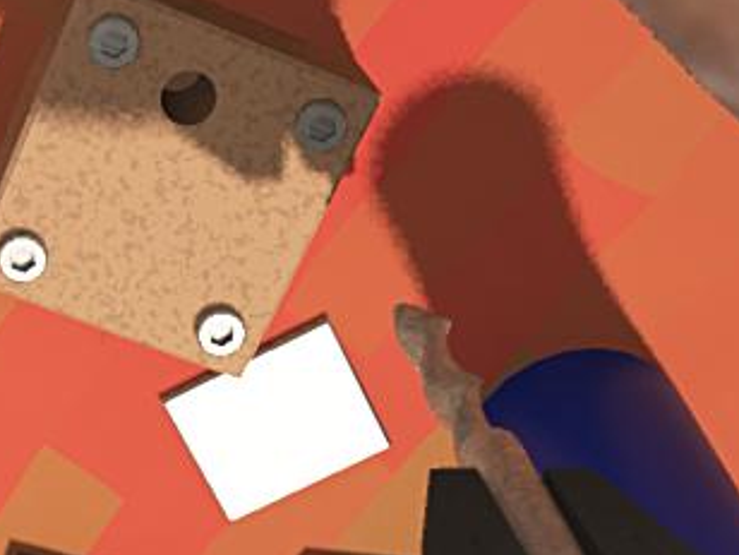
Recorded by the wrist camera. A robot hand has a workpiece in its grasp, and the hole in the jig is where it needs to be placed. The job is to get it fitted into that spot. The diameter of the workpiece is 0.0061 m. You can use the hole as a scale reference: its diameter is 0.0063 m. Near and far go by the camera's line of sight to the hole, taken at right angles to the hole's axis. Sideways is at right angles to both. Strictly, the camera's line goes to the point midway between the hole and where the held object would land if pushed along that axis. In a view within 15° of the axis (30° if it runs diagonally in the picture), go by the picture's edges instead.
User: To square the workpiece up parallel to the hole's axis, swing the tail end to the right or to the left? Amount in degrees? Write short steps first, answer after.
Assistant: Leading end at [416, 317]
50 mm back along its center line: [534, 540]
If it were straight, that would be at [547, 540]
The difference has a component of 11.9 px to the left
At about 11.98 px/mm, that's 11.9 / 11.98 = 1.0 mm
Its tail end leans asin(1.0 / 50) = 1° that way, so its leading end points to the right
So: right, 1 degree
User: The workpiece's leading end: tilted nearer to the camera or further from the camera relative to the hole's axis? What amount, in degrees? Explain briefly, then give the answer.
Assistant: If it were straight, the workpiece would be seen about 26° from end-on
It's seen about 26° from end-on
Its tail end leans 26 - 26 = 0°
So: 0 degrees
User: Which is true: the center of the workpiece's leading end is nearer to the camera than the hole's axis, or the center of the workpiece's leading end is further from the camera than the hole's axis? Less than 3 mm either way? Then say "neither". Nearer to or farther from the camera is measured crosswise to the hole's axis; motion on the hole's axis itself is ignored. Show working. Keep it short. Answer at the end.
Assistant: Leading end at [416, 317], hole at [188, 98]
Gap along the axis ≈ 10.9 mm
Pushed straight in, it lands at [395, 282]
Its miss has a component of 259.2 px further from the camera
Scale that way ≈ 8.11 px/mm
Offset = 259.2 / 8.11 = 32.0 mm
So: further
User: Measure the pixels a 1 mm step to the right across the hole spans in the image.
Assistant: 9.0
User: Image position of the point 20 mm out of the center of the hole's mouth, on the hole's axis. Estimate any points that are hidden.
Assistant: [208, 150]
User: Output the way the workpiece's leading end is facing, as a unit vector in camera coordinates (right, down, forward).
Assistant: [0.00, -0.45, 0.89]
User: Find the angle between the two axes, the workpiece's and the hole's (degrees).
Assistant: 1 degree
